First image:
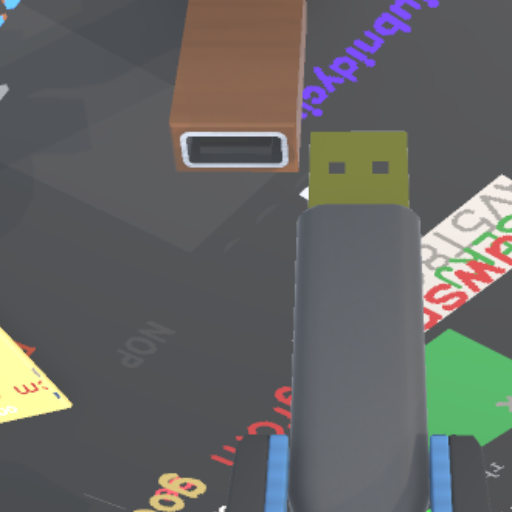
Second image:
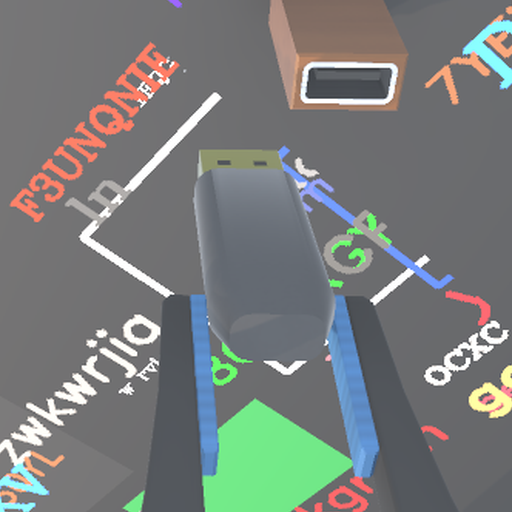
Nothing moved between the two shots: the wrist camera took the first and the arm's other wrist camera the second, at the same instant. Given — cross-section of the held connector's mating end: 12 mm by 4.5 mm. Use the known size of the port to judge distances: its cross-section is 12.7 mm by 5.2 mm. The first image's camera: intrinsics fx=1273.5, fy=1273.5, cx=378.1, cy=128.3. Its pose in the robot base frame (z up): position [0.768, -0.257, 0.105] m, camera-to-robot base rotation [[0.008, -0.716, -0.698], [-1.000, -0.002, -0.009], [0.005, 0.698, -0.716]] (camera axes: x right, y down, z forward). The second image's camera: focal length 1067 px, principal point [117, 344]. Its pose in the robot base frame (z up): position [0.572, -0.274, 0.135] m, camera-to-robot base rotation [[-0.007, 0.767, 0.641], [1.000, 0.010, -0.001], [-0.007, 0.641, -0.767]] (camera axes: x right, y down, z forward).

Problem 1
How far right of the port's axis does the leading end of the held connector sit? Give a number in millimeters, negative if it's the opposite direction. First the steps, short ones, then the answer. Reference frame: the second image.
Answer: Tip at [237, 163], port at [348, 83]
Gap along the axis ≈ 7.8 mm
Pushed straight in, it lands at [233, 137]
Its miss has a component of 124.5 px left
Scale that way ≈ 6.58 px/mm
Offset = 124.5 / 6.58 = 18.9 mm
Answer: -18.9
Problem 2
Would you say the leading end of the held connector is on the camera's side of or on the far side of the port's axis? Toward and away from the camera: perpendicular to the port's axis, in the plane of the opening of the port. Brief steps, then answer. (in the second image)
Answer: The second image: tip at [237, 163], port at [348, 83]
The first image: tip at [358, 141], port at [234, 149]
Let g be the gap along the axis, d the offset away from the second image's camera, and s the offset to the right in the second image
s ≈ -18.9 mm
In the second image it looks 5.0 mm out along the axis: 0.47 g + 0.87 d + 0.1 s = 5.0
In the first image it looks -2.7 mm out along the axis: 0.71 g - 0.62 d + 0.32 s = -2.7
Solving: g = 7.9 mm, d = 3.7 mm
Answer: far side
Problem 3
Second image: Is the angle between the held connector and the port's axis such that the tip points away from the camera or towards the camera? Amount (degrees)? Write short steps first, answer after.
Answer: If it were straight, the held connector would be seen about 31° from end-on
It's seen about 22° from end-on
Its tail end leans 31 - 22 = 9° towards the camera, so its tip points away from the camera
Answer: 9 degrees away
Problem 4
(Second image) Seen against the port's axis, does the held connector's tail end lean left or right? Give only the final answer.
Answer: right
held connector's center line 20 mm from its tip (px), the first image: [358, 280]
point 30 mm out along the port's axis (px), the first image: [215, 331]
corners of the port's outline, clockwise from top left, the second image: [308, 67], [393, 67], [387, 99], [304, 98]
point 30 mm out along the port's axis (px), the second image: [385, 187]
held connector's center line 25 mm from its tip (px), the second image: [253, 233]
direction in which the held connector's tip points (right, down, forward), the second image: [0.01, -0.52, 0.86]
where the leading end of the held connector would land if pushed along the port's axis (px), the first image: [359, 98]
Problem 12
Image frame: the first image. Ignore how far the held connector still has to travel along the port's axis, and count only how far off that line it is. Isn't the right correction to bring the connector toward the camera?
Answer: No
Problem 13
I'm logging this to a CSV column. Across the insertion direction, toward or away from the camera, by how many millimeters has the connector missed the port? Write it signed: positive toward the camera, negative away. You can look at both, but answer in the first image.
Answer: 10.8
